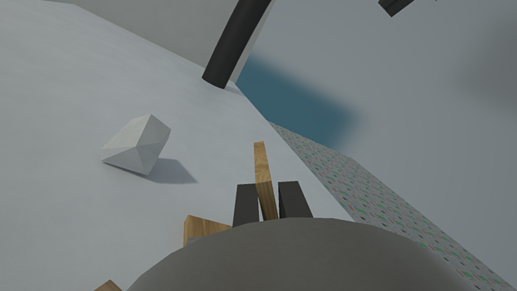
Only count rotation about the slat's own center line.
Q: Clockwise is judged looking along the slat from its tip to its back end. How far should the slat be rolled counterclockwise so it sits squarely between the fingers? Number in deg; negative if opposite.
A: 8
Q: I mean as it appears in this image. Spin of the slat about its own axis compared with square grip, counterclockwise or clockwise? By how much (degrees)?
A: 8° counterclockwise
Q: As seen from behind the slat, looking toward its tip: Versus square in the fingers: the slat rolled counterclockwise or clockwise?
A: Counterclockwise
